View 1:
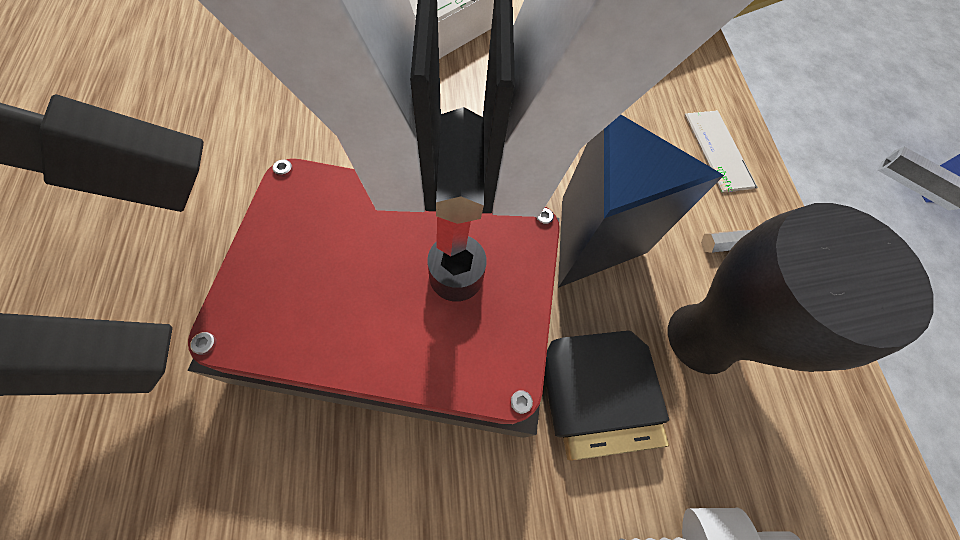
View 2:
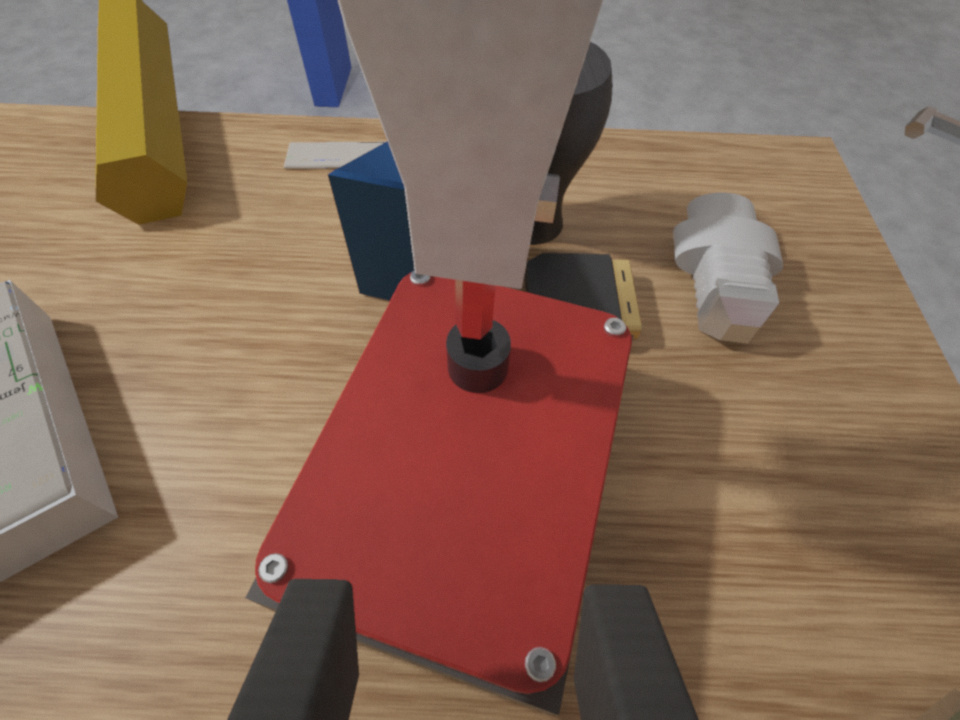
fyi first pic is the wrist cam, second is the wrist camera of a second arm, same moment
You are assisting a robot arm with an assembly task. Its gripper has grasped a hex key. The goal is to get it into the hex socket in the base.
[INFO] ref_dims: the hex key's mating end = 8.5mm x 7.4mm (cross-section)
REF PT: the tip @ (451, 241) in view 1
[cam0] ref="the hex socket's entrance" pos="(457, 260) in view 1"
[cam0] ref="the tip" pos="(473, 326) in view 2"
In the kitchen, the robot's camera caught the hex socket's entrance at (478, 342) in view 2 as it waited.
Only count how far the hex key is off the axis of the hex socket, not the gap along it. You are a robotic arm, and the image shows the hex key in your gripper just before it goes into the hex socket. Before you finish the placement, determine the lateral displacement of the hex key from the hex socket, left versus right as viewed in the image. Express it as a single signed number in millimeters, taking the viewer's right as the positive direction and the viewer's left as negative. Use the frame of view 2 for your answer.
-1.3 mm
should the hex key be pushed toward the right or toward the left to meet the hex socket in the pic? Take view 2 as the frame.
toward the right
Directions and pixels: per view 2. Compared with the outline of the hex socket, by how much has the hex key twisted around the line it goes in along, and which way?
Anticlockwise, 9°.
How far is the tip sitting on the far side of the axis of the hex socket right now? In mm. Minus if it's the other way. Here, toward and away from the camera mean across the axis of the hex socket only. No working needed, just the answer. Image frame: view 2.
-1.5
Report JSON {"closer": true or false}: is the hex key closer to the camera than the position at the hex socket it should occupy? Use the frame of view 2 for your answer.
{"closer": true}
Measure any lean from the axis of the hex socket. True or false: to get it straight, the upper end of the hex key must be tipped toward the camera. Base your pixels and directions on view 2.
True
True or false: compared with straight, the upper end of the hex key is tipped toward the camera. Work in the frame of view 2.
False
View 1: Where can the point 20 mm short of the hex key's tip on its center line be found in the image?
(455, 199)
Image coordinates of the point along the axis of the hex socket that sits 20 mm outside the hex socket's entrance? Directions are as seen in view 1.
(458, 223)
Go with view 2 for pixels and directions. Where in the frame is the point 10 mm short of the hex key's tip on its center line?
(474, 297)
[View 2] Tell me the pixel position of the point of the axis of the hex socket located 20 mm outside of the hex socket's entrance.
(480, 289)
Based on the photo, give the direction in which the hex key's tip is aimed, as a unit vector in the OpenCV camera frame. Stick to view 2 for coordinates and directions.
[-0.03, 0.57, 0.82]
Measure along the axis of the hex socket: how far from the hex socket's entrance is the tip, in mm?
8.6 mm
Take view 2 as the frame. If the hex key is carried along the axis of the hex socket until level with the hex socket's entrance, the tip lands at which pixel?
(473, 347)
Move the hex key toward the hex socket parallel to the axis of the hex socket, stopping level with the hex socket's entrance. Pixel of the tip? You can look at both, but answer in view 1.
(451, 256)
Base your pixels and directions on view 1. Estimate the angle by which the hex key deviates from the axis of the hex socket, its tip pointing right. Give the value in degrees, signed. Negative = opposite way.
-2
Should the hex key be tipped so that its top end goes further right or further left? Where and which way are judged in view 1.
left
